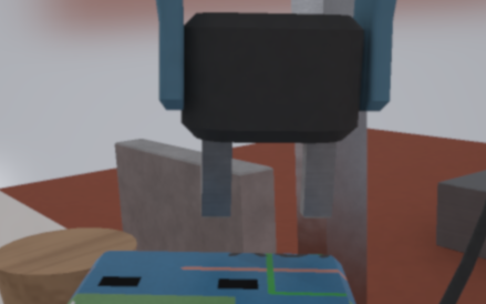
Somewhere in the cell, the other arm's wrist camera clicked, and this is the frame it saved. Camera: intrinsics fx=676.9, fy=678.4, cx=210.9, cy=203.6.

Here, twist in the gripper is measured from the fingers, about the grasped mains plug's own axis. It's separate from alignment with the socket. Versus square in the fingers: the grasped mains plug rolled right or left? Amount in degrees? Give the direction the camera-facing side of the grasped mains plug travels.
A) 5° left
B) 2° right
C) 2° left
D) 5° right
C
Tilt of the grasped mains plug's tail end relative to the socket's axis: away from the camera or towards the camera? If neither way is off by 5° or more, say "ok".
ok
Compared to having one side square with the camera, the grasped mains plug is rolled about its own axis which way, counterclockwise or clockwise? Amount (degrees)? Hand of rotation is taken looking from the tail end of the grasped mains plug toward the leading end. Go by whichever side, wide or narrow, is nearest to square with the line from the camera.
8° counterclockwise
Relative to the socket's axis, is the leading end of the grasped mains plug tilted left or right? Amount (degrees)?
1° left
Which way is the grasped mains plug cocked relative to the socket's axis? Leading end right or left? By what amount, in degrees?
1° left
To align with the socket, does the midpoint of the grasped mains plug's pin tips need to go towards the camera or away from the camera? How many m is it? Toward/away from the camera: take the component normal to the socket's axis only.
0.0249 m towards
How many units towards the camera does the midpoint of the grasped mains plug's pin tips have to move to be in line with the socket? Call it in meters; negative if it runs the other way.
+0.0249
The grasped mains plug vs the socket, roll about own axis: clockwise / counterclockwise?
counterclockwise
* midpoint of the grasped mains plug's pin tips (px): (265,216)
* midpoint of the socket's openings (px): (178,282)
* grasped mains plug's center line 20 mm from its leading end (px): (269,124)
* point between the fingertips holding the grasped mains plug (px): (271,110)
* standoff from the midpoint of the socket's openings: 0.0058 m
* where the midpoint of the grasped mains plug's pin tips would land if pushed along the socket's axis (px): (265,241)
